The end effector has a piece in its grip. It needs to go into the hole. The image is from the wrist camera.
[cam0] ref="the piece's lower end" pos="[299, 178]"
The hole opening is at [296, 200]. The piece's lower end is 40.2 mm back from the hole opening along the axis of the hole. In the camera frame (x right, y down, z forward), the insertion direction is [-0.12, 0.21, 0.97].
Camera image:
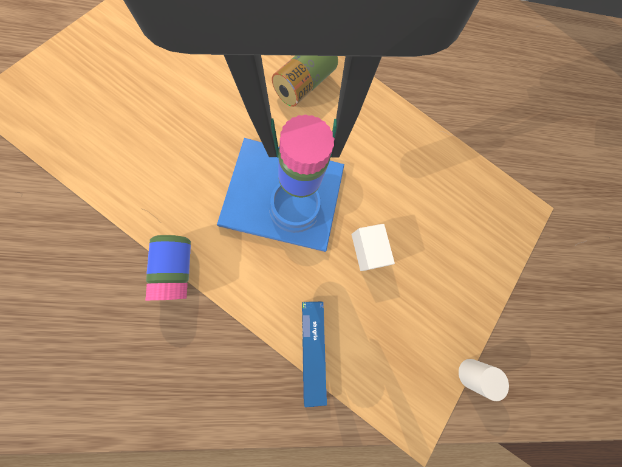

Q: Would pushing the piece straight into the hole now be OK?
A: Yes. It's lined up and straight, so guide it straight in.
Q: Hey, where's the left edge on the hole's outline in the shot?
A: [274, 196]
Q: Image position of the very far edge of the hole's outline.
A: [300, 180]
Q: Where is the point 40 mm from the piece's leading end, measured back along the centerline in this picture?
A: [305, 147]
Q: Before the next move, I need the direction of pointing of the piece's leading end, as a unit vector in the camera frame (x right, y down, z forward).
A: [-0.12, 0.21, 0.97]
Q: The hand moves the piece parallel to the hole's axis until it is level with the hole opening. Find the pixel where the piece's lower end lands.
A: [296, 198]
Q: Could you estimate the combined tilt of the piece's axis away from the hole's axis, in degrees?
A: 0°
